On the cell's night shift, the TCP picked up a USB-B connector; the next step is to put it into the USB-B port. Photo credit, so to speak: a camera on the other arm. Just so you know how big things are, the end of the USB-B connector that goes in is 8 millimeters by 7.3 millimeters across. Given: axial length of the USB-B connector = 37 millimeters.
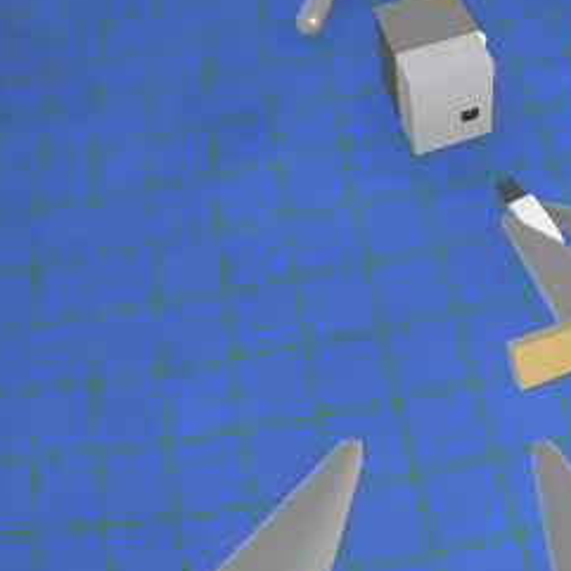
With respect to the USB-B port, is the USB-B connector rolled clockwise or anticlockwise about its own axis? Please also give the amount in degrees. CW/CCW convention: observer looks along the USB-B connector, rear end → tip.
Can't tell exactly from this view: probably between 45° clockwise and 7° anticlockwise. I'd look again from closer, or from another side.
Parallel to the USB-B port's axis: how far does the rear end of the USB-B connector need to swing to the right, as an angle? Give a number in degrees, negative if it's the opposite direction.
-8
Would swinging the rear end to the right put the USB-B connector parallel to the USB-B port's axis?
No
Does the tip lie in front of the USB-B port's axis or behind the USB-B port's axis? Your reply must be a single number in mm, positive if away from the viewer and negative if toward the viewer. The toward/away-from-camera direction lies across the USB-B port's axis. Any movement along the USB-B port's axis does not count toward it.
0.1
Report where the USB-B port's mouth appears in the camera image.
(469, 115)
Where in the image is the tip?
(502, 184)
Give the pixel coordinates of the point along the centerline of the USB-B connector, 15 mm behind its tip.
(522, 211)
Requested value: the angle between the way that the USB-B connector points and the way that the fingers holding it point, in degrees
42
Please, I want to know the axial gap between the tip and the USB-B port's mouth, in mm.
37.8
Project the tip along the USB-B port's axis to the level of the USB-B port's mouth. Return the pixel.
(468, 116)
